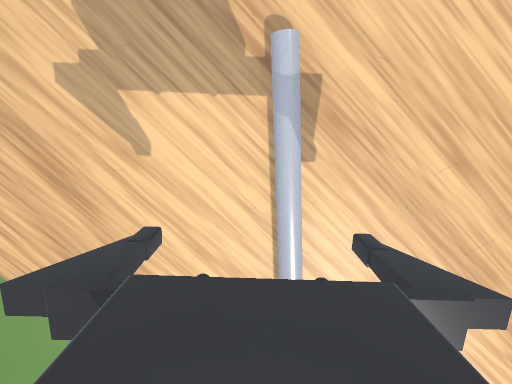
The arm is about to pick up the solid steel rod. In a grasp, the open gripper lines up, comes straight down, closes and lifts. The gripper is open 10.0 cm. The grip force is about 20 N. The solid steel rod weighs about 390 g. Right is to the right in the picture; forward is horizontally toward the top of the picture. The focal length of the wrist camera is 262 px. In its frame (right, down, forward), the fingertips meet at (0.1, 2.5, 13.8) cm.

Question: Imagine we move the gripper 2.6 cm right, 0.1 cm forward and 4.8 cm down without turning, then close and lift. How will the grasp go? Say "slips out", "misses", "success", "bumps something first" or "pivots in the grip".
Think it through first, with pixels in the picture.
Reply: Open fingertips: (223, 208) and (364, 213)
Their height above the table: 0.6 cm
Way in: clear.
The fingers overlap it by 1.1 cm from their tips.
Width at the pads: 1.7 cm
Once gripped, the pads press on it about 5° from head-on.
Weight: about 390 g
Center of mass: (288, 205), 0.4 cm horizontally from the middle of where it's gripped
The pads can hold that.
Answer: success
